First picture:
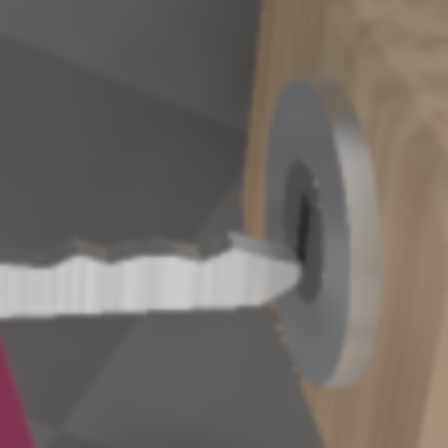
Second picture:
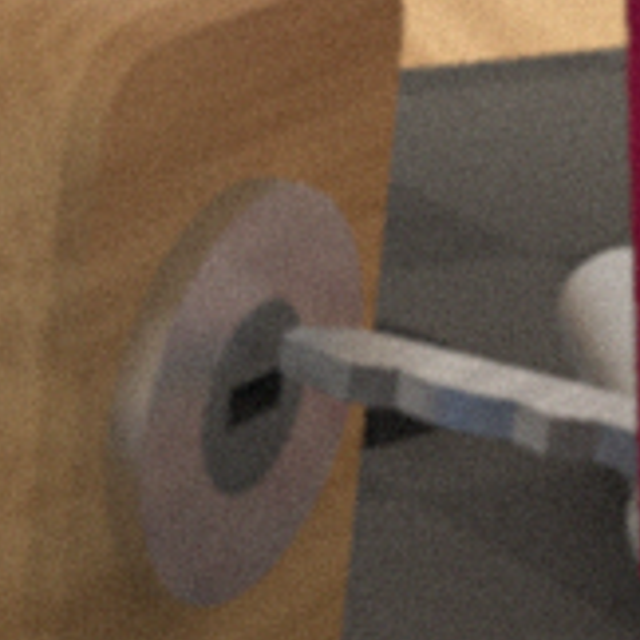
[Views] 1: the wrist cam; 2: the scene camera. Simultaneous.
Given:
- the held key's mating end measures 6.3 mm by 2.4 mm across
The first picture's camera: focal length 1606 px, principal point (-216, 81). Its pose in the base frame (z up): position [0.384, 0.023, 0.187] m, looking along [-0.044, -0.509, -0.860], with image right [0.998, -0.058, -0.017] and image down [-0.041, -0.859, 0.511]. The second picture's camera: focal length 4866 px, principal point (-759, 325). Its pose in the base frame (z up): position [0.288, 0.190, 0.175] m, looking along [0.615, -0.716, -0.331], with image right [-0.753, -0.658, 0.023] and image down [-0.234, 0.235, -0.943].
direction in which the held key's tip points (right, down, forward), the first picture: [1.00, -0.05, -0.04]
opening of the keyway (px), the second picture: (254, 397)
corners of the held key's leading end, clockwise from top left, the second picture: (283, 334), (298, 326), (295, 365), (279, 372)
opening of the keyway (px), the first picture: (303, 231)
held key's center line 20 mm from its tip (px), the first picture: (55, 276)
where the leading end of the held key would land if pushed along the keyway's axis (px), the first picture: (311, 264)
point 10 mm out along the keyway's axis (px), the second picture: (403, 438)
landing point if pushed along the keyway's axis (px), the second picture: (269, 344)
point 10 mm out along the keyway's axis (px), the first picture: (184, 235)
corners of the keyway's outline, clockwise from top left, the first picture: (303, 190), (312, 209), (303, 272), (295, 252)
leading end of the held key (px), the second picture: (289, 349)
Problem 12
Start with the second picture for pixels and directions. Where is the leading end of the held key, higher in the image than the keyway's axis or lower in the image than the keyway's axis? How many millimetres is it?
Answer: higher, 3.3 mm
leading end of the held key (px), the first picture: (295, 265)
